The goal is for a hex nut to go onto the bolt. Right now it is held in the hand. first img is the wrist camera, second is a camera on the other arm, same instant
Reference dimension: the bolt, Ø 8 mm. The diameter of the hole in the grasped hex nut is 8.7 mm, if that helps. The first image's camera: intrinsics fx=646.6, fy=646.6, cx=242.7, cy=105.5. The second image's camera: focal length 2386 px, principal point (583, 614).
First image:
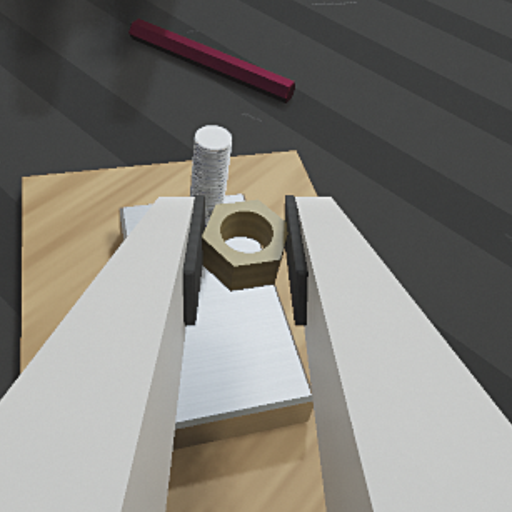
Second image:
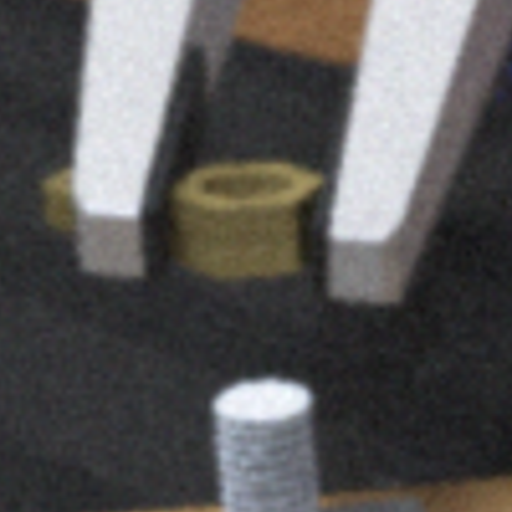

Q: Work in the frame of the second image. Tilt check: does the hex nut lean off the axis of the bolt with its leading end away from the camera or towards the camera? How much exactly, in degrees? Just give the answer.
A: 0.5° towards
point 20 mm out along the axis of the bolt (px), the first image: (221, 56)
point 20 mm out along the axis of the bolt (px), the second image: (244, 159)
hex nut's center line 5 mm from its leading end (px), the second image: (248, 203)
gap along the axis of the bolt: 1 mm
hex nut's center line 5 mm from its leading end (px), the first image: (245, 238)
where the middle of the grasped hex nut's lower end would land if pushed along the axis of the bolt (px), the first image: (241, 262)
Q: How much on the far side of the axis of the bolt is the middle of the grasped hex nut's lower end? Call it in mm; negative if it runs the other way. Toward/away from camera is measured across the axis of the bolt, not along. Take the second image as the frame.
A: 32
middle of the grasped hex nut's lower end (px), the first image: (242, 257)
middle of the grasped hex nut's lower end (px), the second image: (251, 255)
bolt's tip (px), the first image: (213, 136)
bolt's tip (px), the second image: (263, 399)
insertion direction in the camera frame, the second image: [0.01, 0.89, 0.46]
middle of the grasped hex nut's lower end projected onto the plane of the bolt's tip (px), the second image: (252, 269)
